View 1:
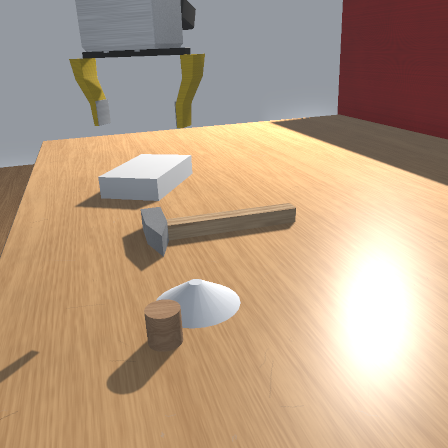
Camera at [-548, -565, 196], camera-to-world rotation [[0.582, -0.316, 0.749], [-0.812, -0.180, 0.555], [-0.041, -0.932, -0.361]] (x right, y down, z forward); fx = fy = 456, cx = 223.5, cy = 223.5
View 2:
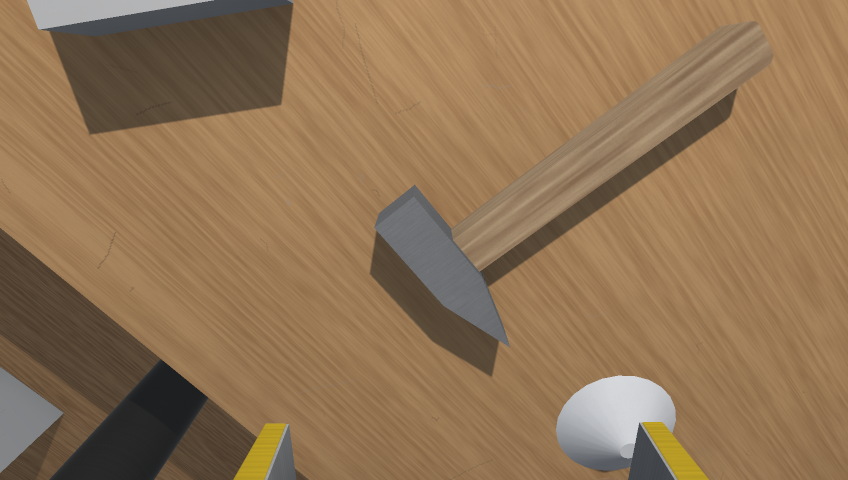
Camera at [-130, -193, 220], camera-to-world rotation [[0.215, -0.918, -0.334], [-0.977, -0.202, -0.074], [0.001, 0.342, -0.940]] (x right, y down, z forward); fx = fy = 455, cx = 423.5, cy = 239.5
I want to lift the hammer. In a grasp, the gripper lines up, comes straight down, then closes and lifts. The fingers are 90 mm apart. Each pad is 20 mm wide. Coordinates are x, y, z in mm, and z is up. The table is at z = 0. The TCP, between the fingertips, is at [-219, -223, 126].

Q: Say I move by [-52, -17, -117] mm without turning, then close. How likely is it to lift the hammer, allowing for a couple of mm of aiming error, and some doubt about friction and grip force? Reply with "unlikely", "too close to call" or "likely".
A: unlikely

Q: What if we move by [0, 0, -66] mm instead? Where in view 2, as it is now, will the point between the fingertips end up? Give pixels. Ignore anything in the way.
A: [449, 323]

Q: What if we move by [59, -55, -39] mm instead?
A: [669, 240]
